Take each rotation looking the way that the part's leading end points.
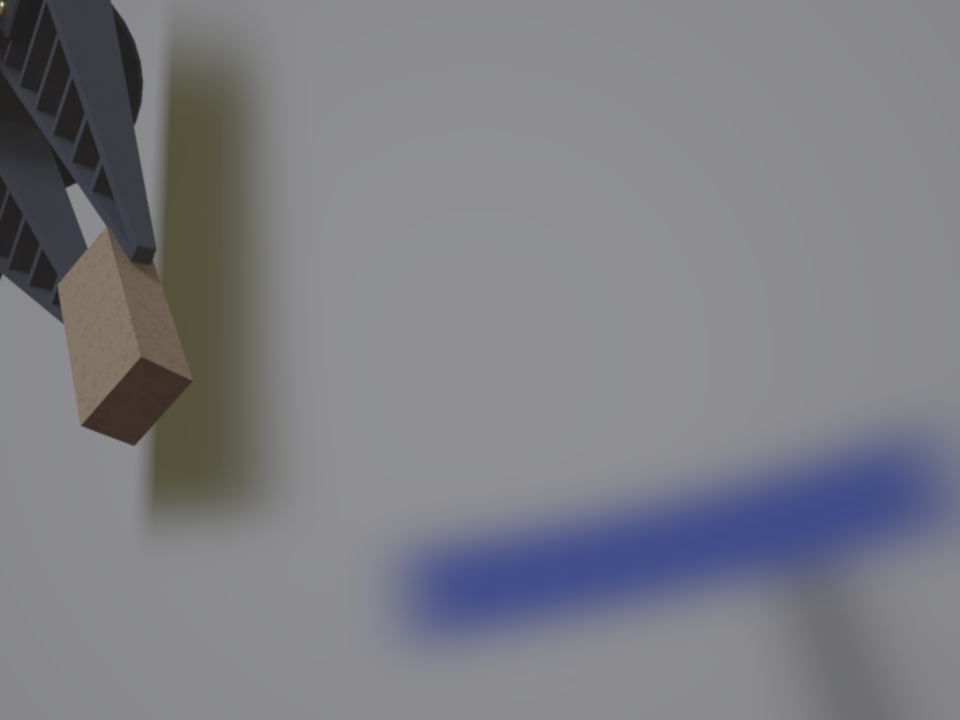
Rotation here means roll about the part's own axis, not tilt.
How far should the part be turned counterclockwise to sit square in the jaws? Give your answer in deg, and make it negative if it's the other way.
-17

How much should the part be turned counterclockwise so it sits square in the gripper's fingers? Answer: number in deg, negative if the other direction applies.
-17
